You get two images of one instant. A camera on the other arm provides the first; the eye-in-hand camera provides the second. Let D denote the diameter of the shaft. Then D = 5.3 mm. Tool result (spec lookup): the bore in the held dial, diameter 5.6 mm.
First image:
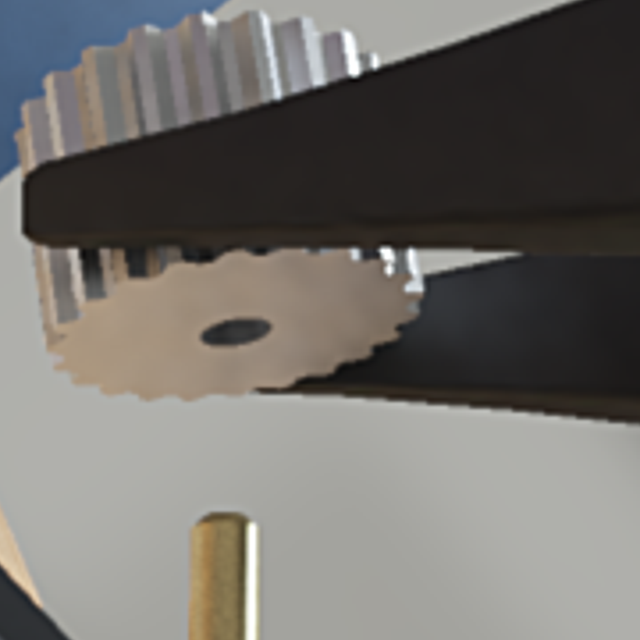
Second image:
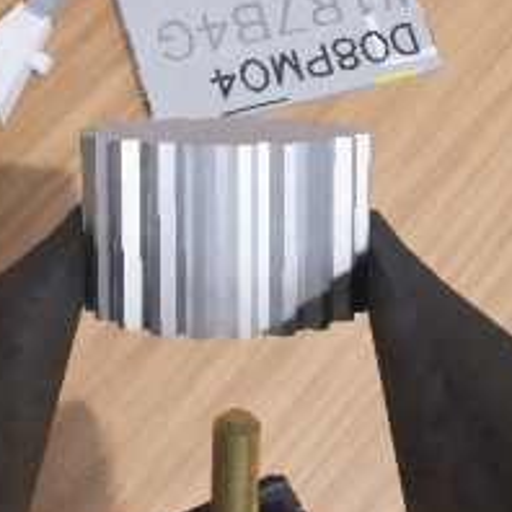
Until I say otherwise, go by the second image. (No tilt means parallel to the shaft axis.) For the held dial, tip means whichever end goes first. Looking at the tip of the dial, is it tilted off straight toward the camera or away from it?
Toward

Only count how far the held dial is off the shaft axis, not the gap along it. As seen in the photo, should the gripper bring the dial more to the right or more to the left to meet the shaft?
It should bring it more to the right.

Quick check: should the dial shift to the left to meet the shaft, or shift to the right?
It should shift to the right.

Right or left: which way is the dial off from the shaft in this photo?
It's off to the left.

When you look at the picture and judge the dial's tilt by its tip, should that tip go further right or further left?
The tip should go further left.

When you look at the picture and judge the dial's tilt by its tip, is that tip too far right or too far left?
The tip is too far right.

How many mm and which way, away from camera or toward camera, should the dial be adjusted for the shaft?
1 mm away from the camera.

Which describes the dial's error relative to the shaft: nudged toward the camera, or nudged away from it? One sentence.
It's nudged toward the camera.

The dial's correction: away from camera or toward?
Away from the camera.
